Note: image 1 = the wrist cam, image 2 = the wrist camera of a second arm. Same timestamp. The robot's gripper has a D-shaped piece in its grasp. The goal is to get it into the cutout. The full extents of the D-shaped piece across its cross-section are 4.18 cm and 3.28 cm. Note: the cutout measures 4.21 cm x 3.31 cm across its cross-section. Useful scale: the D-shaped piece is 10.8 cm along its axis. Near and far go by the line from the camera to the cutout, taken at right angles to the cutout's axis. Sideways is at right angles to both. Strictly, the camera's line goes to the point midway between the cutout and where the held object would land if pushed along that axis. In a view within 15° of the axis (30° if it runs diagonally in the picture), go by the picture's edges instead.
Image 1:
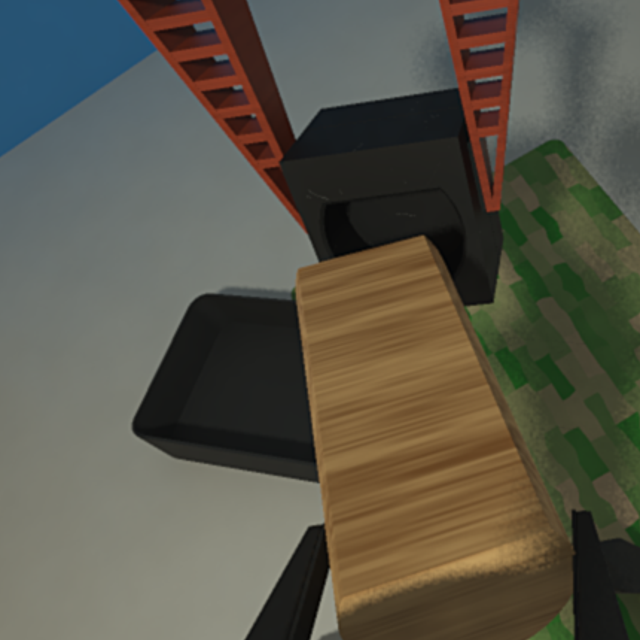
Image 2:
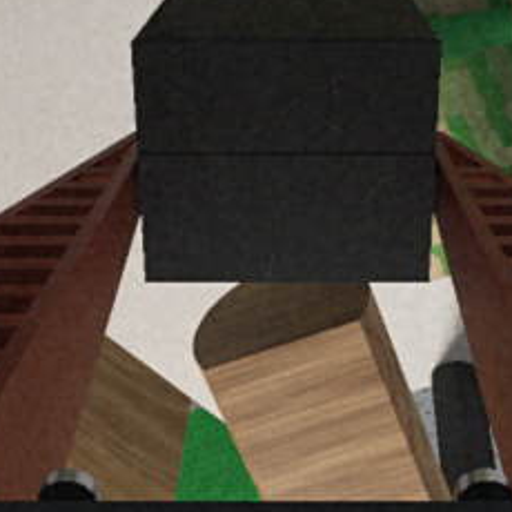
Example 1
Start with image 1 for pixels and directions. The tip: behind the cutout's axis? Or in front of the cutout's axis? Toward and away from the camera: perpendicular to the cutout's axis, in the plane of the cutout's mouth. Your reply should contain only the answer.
Behind

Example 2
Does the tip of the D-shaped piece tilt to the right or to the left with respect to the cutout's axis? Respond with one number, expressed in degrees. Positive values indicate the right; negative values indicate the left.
-17

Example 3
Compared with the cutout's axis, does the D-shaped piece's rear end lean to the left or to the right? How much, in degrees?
17° right

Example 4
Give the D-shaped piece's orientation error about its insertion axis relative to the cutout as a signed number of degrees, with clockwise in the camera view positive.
2°

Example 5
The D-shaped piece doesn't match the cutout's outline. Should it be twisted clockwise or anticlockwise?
anticlockwise

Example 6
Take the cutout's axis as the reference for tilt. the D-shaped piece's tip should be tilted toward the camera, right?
yes

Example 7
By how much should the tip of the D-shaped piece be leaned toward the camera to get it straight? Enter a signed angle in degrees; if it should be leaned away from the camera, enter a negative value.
10°

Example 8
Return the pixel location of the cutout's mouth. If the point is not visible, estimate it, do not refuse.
[393, 238]

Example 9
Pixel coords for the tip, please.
[374, 290]

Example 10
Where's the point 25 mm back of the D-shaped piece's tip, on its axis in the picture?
[388, 339]

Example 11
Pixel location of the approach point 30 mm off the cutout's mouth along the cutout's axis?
[372, 290]

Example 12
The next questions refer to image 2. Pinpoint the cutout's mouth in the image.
[288, 219]

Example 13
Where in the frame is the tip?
[280, 313]

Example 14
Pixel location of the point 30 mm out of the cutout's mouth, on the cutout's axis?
[288, 343]

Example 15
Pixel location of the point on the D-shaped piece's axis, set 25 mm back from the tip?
[317, 399]

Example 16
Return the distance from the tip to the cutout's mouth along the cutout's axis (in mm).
24.3

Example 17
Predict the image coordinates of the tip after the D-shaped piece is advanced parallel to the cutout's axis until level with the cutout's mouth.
[279, 213]

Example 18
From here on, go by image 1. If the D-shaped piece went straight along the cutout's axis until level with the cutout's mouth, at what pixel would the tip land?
[391, 248]
